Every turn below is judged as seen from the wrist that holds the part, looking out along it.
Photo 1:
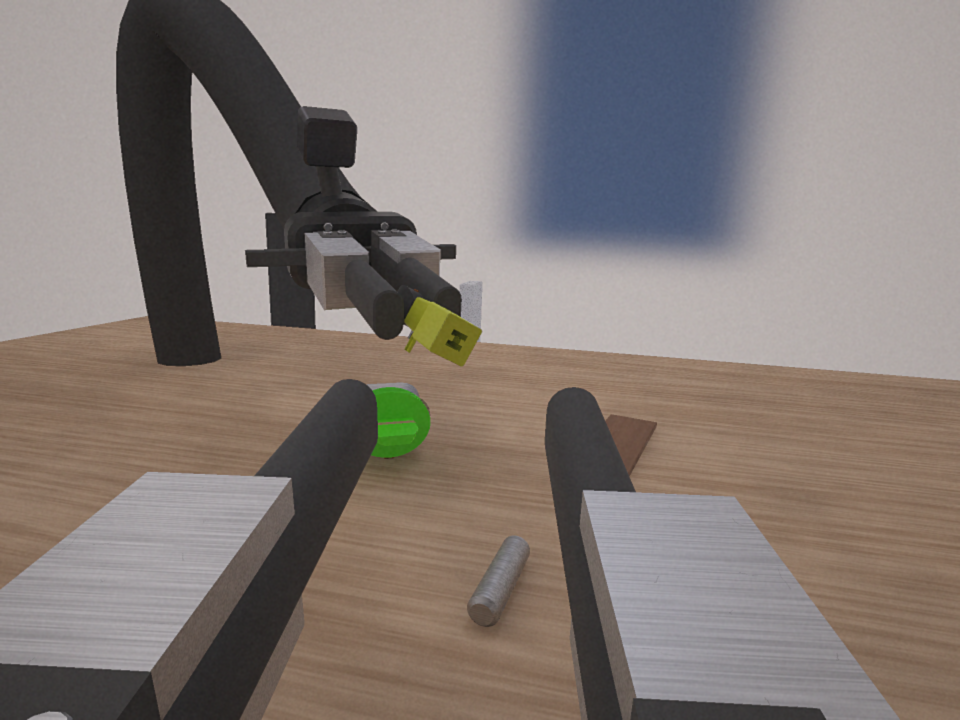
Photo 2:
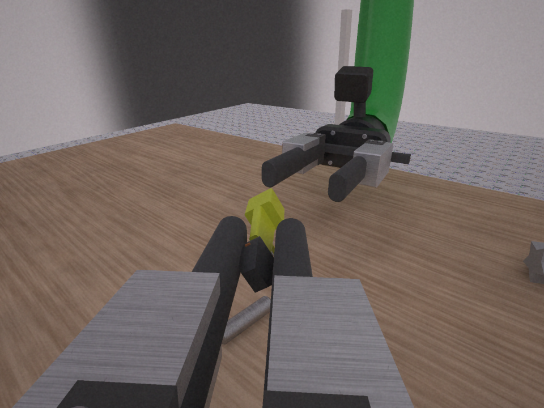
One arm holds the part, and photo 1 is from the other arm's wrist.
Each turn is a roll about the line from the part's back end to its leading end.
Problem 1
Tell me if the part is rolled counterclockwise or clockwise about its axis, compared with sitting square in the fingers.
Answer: Counterclockwise

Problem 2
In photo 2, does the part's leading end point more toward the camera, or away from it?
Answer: Away
